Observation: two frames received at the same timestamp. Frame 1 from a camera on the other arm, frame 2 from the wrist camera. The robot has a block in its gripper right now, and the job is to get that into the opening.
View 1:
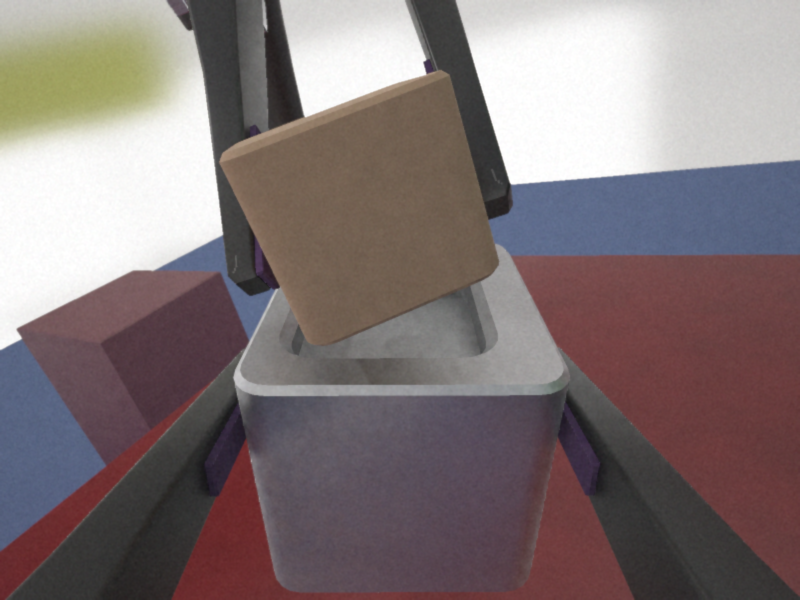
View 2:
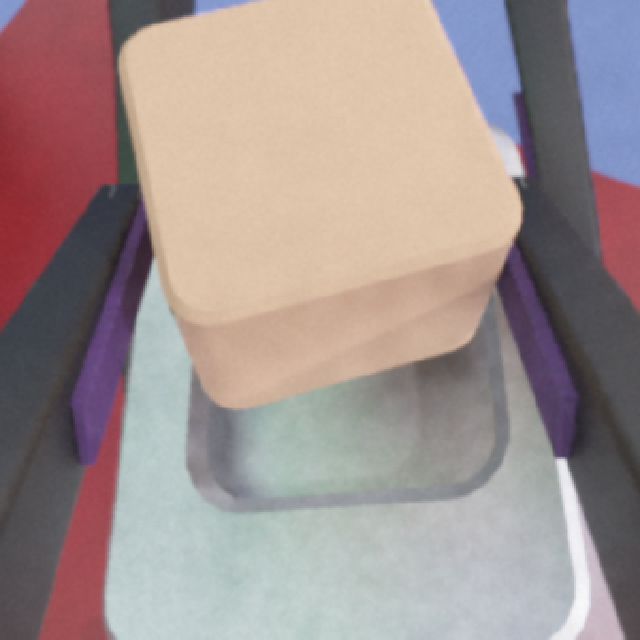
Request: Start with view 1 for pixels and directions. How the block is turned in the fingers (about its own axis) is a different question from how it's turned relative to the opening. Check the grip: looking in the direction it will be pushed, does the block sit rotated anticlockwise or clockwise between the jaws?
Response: It sits rotated anticlockwise between the jaws.
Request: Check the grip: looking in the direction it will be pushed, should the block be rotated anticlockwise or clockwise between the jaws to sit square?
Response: It should be rotated clockwise between the jaws.
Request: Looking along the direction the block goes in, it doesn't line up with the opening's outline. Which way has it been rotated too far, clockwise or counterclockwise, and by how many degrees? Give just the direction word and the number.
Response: counterclockwise 15
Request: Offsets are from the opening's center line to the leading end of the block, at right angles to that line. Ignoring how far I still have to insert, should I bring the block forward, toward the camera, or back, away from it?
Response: I should bring it back.
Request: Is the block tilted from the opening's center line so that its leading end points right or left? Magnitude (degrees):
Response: Right, 18°
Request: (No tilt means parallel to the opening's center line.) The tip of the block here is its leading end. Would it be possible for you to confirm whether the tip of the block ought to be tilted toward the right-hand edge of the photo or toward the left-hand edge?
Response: It ought to be tilted toward the left-hand edge.
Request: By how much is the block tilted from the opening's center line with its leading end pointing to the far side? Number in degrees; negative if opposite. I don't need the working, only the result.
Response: -3
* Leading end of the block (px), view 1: (388,279)
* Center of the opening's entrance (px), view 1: (390,301)
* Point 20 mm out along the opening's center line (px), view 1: (388,209)
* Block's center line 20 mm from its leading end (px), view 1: (349,176)
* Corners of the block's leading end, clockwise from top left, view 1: (304,285), (440,229), (502,271), (315,351)
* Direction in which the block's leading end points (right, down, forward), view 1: [0.32, 0.85, 0.41]
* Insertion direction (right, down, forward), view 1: [0.00, 0.88, 0.47]
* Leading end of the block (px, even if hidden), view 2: (312,249)
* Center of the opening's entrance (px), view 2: (336,334)
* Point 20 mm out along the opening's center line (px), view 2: (280,272)
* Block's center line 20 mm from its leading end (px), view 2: (309,175)
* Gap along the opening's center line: 9 mm
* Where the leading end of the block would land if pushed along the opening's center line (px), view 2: (334,276)
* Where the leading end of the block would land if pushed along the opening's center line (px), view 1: (389,320)
